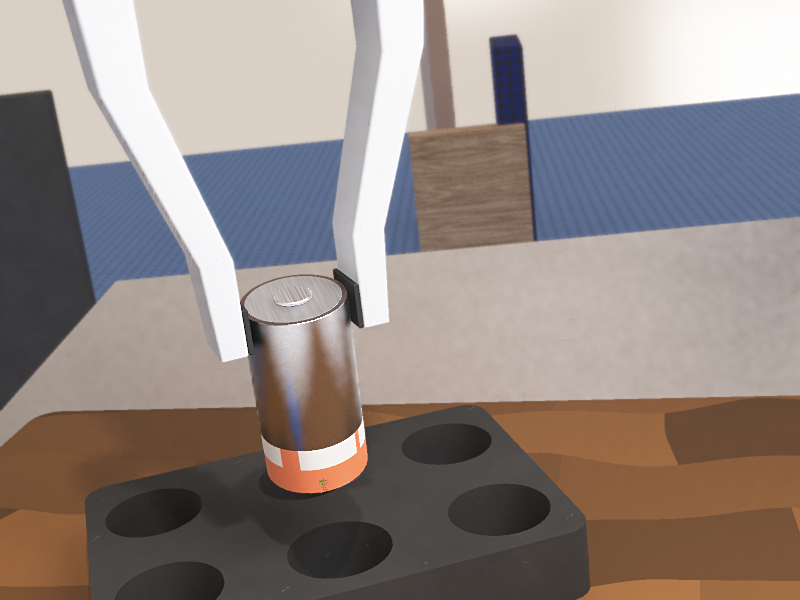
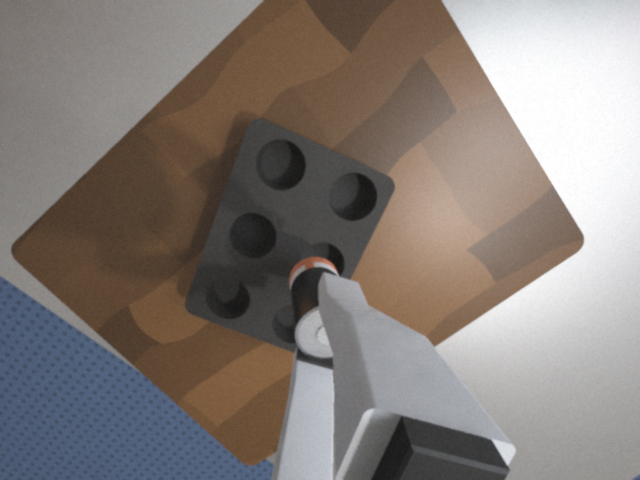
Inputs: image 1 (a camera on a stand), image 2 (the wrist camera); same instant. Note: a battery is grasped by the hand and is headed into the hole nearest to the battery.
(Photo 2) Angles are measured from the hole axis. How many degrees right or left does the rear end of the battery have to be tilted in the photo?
7.5° left.

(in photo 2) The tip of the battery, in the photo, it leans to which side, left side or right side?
left
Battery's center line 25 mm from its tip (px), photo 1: x=308, y=398
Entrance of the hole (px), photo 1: x=339, y=548
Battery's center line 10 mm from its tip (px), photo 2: x=315, y=285
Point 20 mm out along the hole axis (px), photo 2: x=322, y=273
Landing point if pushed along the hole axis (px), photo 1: x=329, y=542

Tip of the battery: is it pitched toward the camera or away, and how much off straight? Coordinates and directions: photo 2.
Toward, 4.6°

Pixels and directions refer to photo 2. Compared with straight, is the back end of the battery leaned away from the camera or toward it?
Away from the camera
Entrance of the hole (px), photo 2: x=321, y=264
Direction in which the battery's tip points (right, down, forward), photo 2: [-0.13, -0.34, 0.93]
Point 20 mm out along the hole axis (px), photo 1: x=332, y=495
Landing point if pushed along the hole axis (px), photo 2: x=314, y=264
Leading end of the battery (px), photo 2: x=313, y=279
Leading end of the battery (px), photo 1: x=317, y=463
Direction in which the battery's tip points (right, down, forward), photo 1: [0.09, 0.88, 0.46]
